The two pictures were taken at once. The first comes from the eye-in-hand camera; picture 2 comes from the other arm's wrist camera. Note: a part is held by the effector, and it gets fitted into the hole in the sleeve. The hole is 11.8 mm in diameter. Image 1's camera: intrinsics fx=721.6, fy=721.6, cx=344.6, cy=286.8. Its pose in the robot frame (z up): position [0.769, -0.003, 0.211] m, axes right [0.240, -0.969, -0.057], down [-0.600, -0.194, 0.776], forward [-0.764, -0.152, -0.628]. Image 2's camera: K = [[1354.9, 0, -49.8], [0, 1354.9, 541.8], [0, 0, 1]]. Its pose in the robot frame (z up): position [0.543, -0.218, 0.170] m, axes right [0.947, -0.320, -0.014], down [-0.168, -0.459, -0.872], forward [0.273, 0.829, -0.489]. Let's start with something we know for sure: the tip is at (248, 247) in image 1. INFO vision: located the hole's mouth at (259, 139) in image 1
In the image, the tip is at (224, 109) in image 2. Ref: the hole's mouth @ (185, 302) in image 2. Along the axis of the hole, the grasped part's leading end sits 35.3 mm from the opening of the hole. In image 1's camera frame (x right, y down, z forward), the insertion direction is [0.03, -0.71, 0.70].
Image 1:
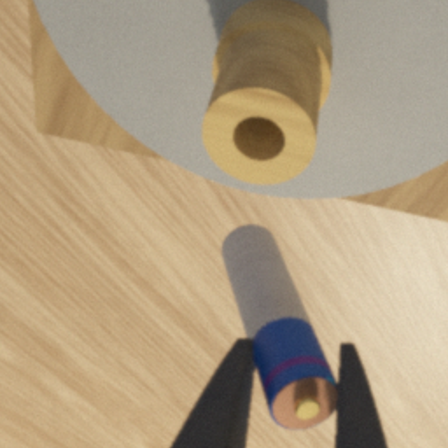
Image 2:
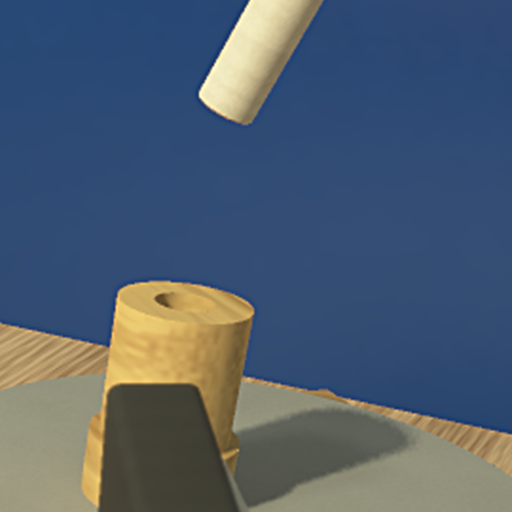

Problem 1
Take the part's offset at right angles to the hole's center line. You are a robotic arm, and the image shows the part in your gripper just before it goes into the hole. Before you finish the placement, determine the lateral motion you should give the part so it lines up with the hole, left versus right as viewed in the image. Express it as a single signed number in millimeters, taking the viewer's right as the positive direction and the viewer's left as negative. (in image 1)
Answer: -2.1 mm
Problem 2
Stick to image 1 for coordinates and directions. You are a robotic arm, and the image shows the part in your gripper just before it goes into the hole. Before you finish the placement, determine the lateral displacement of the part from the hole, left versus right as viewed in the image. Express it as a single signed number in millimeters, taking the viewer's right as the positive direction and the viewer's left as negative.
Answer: +2.1 mm
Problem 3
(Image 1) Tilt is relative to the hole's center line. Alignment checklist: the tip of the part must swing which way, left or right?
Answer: right
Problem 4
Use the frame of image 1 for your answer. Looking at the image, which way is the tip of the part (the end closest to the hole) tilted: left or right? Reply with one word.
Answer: left
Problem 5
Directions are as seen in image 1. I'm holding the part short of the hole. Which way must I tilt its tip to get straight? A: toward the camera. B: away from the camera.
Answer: A
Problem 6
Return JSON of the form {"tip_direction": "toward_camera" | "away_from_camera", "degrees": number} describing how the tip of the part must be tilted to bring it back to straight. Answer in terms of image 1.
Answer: {"tip_direction": "toward_camera", "degrees": 15}
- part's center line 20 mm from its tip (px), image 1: (270, 307)
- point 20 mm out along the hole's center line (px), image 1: (247, 195)
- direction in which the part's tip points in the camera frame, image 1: [-0.29, -0.54, 0.79]
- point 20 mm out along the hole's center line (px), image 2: (203, 194)
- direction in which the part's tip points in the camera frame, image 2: [-0.40, 0.72, 0.56]
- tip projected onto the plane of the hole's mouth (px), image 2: (191, 305)
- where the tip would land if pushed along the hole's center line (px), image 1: (268, 140)
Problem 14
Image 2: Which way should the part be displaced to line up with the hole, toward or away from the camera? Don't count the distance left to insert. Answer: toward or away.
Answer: away
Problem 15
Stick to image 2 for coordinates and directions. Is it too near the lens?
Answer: Yes
